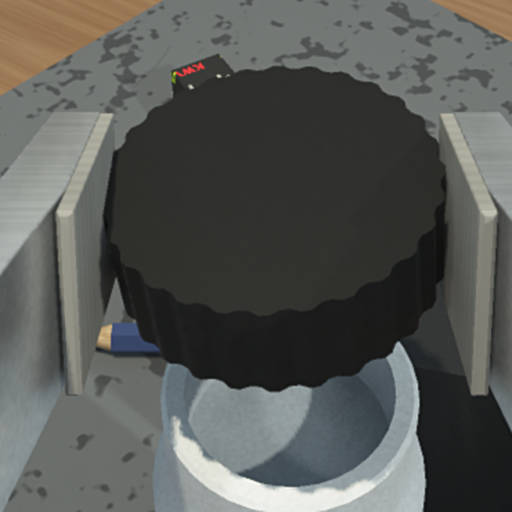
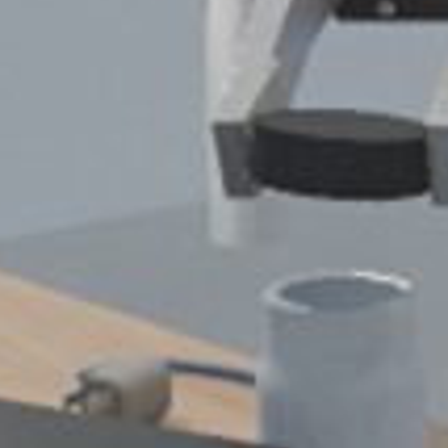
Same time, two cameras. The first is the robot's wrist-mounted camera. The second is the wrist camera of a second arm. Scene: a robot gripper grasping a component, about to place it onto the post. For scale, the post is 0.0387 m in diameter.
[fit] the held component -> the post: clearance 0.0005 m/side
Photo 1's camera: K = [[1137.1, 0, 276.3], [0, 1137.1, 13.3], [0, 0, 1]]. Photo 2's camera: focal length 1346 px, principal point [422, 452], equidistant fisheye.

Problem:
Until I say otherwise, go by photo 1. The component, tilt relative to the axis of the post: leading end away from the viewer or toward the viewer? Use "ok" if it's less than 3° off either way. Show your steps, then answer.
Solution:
Leading end at [281, 250]
10 mm back along its center line: [274, 199]
If it were straight, that would be at [281, 199]
The difference has a component of 0.6 px away from the viewer
At about 5.64 px/mm, that's 0.6 / 5.64 = 0.1 mm
Its back end leans asin(0.1 / 10) = 1° that way, so its leading end points toward the viewer
=> ok

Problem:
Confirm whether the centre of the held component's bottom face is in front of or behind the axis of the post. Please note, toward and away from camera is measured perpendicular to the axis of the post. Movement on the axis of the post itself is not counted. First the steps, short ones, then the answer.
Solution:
Photo 1: leading end at [281, 250], post at [289, 387]
Photo 2: leading end at [341, 181], post at [340, 291]
Let g be the gap along the axis, d the offset away from photo 1's camera, and s the offset to the right in photo 1
s ≈ -1.4 mm
In photo 1 it looks 17.7 mm out along the axis: 0.57 g + 0.82 d + 0.01 s = 17.7
In photo 2 it looks 26.8 mm out along the axis: 0.97 g - 0.24 d + 0.07 s = 26.8
Solving: g = 28.2 mm, d = 2.0 mm
=> behind

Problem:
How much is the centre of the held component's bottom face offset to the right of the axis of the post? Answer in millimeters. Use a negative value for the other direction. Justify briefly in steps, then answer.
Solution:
Leading end at [281, 250], post at [289, 387]
Gap along the axis ≈ 28.3 mm
Pushed straight on, it lands at [280, 376]
Its miss has a component of 9.3 px to the left
Scale that way ≈ 6.65 px/mm
Offset = 9.3 / 6.65 = 1.4 mm
=> -1.4

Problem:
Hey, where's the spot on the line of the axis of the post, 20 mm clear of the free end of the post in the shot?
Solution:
[290, 302]

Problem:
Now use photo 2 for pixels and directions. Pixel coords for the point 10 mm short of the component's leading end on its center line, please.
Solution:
[344, 140]

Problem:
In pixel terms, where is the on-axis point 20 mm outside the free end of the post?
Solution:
[339, 212]

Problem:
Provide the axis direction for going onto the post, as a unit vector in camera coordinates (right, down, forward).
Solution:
[0.00, 0.93, 0.37]

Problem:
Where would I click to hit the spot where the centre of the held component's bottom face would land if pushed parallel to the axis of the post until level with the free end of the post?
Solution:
[343, 293]

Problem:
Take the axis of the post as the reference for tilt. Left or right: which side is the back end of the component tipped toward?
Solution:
Right
